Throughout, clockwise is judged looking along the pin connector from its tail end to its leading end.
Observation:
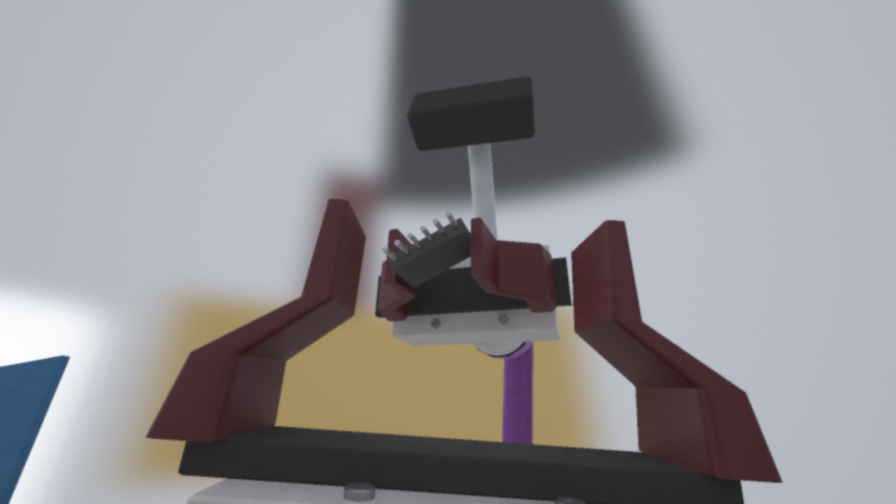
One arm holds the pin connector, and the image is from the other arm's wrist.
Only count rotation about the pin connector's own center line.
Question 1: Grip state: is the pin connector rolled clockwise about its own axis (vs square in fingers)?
yes
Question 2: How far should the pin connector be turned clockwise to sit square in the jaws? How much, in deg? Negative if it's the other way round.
-25
